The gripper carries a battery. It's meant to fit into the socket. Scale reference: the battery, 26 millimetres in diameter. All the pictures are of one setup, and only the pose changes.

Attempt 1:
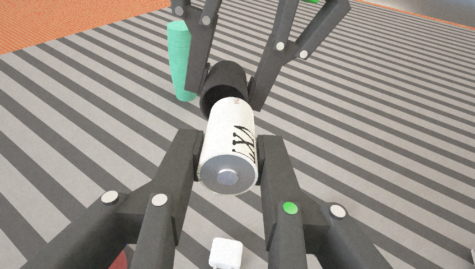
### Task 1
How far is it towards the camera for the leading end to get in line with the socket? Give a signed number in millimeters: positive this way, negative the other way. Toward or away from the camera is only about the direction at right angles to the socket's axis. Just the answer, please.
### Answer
+4.8
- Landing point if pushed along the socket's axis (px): [232, 113]

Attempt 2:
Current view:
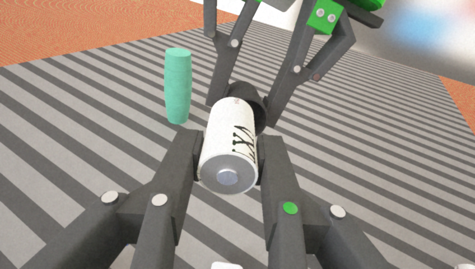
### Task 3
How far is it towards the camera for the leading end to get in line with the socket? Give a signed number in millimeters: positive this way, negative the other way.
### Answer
-7.3
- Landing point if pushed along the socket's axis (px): [231, 111]

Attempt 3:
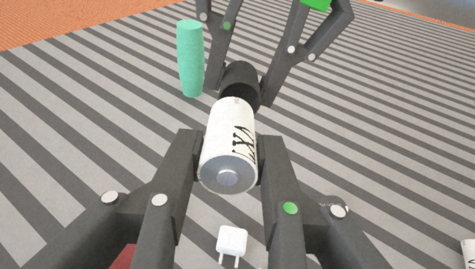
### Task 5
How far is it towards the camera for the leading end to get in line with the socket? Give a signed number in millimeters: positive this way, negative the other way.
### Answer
-0.4
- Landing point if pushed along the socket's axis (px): [233, 100]

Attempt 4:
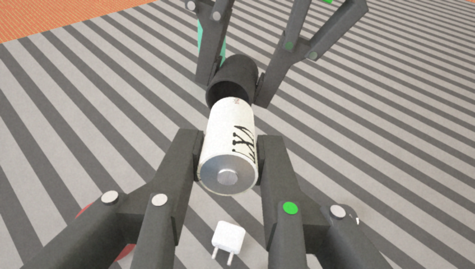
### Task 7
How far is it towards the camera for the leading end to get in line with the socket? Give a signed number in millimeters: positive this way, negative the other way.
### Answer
+3.7
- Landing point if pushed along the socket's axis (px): [234, 108]

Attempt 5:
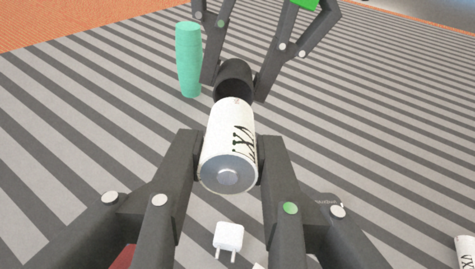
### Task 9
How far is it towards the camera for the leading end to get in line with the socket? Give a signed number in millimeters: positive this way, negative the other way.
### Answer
0.0
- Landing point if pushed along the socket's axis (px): [233, 96]

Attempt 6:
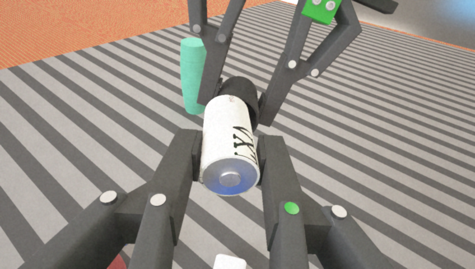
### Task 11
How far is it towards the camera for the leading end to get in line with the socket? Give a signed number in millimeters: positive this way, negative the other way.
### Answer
-3.8
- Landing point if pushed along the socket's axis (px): [226, 112]

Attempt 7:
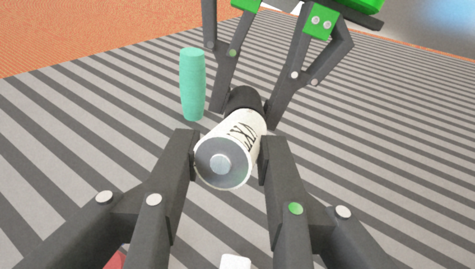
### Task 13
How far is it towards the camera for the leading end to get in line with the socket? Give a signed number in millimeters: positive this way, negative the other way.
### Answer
-4.6
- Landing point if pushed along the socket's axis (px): [245, 118]
